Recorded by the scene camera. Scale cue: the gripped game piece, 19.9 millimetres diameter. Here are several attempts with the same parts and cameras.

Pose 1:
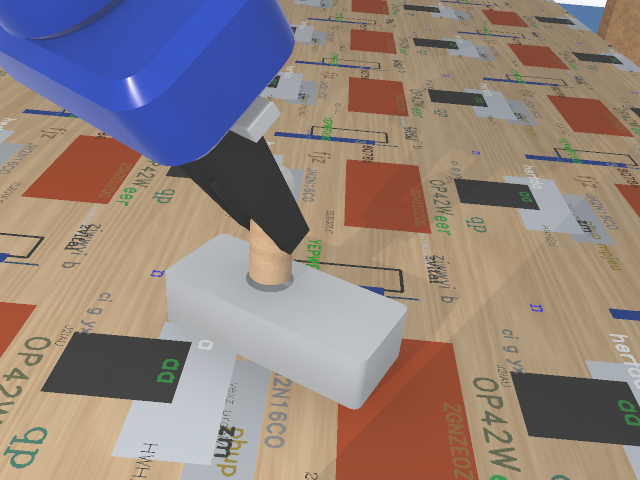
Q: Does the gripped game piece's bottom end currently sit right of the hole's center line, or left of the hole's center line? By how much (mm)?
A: 0 mm

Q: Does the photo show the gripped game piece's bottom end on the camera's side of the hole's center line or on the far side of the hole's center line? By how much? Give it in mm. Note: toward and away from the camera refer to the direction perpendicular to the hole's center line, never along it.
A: 0 mm

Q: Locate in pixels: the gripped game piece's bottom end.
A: (270,273)

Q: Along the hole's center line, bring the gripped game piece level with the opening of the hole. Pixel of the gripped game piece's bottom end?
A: (269,277)

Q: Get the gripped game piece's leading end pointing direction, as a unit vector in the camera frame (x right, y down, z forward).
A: [-0.08, 0.85, 0.53]

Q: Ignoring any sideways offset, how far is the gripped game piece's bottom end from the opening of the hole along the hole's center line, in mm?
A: 2 mm

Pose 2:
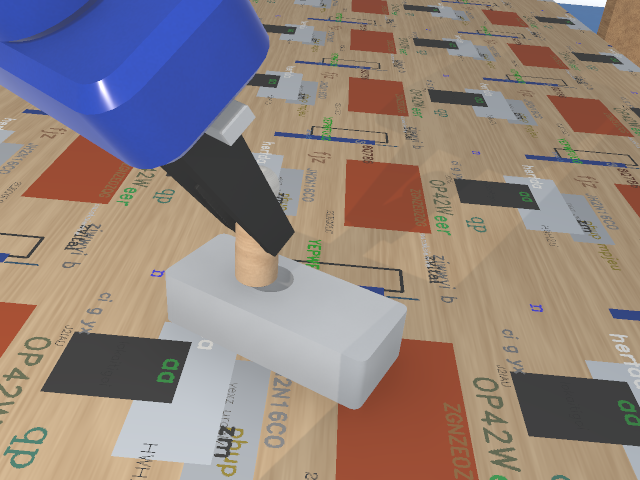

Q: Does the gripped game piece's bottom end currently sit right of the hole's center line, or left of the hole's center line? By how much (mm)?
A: 6 mm left

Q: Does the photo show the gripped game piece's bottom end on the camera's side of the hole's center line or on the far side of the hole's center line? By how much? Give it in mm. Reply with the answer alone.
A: 0 mm

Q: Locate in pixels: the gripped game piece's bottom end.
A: (256,275)

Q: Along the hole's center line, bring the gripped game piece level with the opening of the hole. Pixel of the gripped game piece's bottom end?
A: (256,276)

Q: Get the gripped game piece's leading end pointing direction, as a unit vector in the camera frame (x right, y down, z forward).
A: [-0.08, 0.85, 0.53]

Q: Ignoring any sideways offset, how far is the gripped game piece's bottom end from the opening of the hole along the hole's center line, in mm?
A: 1 mm

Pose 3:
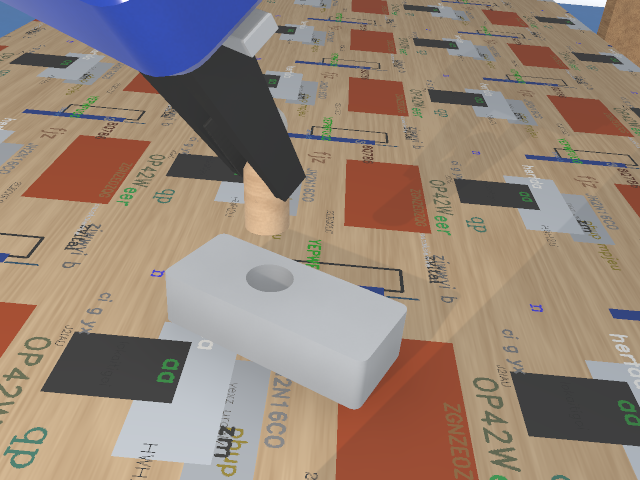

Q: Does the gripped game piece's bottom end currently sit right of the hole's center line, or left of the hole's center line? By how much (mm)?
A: 2 mm left

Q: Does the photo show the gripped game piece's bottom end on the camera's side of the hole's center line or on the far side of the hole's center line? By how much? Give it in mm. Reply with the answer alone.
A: 2 mm to the far side

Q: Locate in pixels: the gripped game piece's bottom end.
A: (267,225)

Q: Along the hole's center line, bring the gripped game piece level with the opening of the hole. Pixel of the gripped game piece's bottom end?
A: (265,274)

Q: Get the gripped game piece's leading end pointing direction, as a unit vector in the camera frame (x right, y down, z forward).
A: [-0.03, 0.87, 0.50]

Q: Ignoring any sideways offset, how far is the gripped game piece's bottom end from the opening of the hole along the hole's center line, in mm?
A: 27 mm

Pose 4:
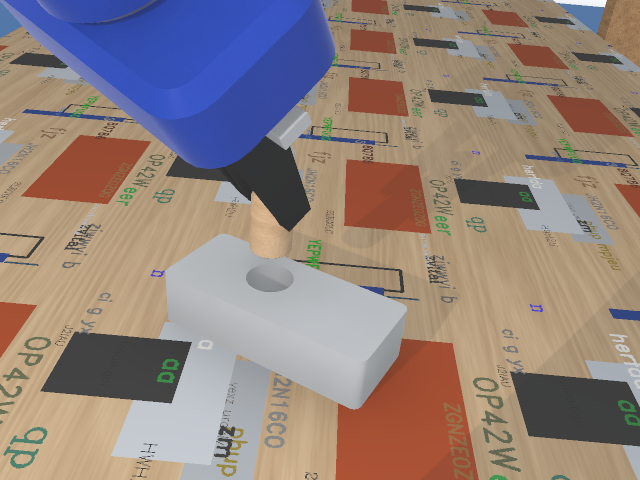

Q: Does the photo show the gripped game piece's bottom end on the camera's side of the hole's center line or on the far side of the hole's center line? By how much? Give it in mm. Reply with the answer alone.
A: 9 mm to the far side

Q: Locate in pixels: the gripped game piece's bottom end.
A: (270,247)

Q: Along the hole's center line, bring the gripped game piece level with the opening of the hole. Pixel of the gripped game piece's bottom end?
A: (270,266)

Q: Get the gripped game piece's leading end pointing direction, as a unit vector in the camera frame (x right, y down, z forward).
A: [-0.08, 0.85, 0.53]

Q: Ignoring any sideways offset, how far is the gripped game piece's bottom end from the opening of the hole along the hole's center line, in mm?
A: 11 mm

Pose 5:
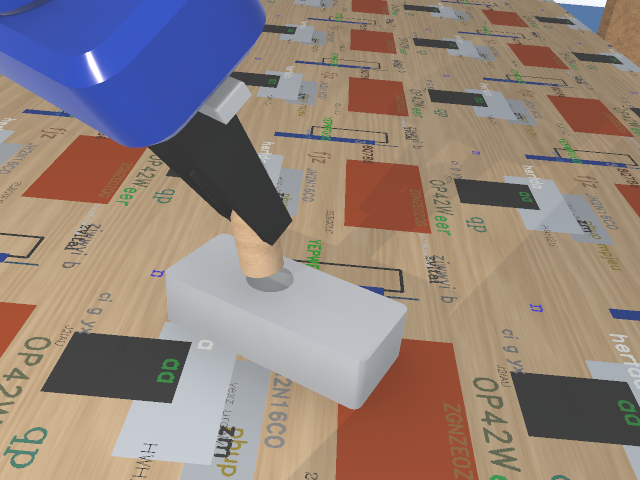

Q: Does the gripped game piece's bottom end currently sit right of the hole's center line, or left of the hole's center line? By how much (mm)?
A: 4 mm left

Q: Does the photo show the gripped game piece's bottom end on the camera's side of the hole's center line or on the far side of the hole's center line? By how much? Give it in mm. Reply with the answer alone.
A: 3 mm to the camera's side

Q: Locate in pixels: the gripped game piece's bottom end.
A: (262,266)

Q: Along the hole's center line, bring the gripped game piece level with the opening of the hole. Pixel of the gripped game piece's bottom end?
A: (262,281)

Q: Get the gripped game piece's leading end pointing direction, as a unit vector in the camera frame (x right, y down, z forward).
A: [0.10, 0.85, 0.52]

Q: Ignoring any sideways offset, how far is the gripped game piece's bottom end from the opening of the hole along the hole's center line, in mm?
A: 9 mm

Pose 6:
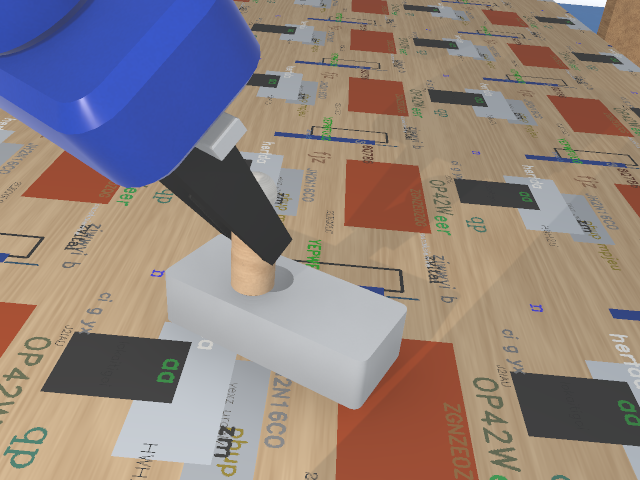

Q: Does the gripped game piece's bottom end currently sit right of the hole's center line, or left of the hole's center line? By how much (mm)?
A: 8 mm left

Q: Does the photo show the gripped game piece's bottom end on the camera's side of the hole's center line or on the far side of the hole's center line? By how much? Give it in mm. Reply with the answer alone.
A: 7 mm to the camera's side

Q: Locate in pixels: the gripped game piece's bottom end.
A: (252,283)

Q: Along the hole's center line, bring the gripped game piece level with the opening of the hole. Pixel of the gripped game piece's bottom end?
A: (252,286)

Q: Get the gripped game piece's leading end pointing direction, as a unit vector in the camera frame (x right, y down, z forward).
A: [-0.09, 0.84, 0.53]

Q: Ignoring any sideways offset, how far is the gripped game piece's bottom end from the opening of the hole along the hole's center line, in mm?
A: 2 mm

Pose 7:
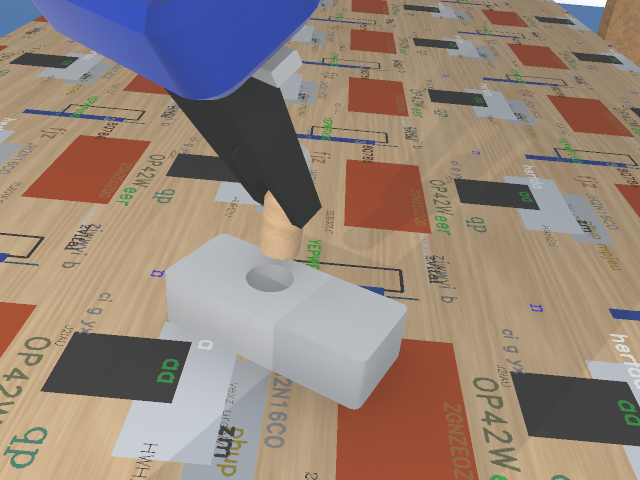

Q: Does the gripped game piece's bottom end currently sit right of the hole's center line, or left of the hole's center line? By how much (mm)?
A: 4 mm right

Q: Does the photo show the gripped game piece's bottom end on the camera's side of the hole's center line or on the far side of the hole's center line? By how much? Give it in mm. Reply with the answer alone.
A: 14 mm to the far side

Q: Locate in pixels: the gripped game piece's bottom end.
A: (279,248)

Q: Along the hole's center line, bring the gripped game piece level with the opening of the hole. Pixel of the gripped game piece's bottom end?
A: (278,261)

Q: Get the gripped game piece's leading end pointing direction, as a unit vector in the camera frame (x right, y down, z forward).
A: [-0.14, 0.83, 0.54]

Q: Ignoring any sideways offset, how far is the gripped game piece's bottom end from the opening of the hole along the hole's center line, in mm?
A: 7 mm

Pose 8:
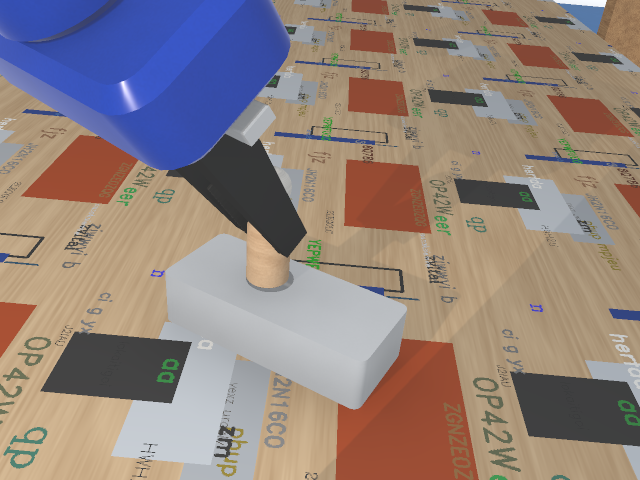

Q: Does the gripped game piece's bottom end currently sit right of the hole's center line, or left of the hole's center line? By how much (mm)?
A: 1 mm left

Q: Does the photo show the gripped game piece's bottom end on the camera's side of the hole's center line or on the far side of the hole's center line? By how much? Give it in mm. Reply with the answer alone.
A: 1 mm to the camera's side

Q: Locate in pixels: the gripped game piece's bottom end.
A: (267,276)

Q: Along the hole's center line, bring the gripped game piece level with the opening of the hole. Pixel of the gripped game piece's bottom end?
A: (267,279)

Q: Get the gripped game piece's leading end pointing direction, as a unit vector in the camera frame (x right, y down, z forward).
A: [-0.08, 0.85, 0.53]

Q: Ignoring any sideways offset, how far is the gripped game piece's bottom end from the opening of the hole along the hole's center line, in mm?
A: 2 mm
